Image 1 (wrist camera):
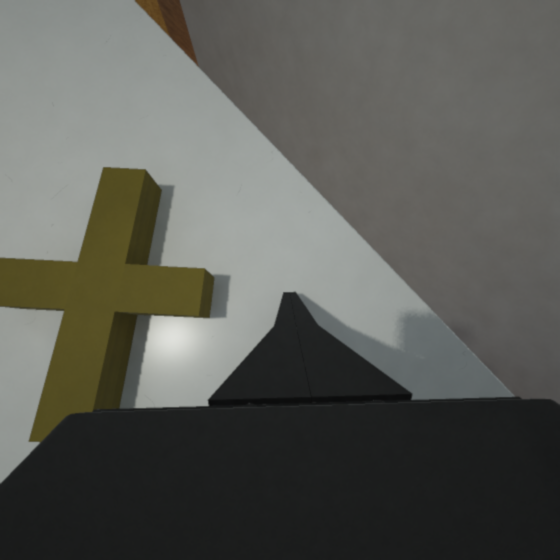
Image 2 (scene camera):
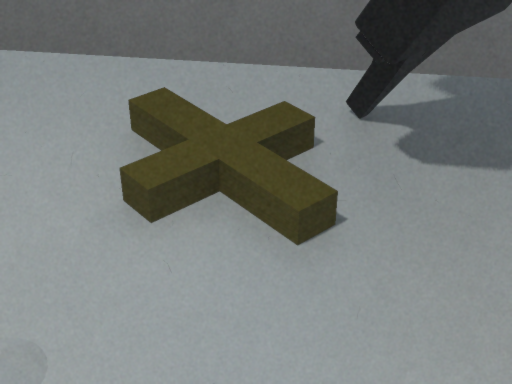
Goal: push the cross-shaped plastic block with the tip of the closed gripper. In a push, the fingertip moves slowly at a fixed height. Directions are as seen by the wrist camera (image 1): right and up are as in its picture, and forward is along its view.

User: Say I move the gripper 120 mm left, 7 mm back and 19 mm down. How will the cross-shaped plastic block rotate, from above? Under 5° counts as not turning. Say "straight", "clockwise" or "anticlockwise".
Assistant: clockwise
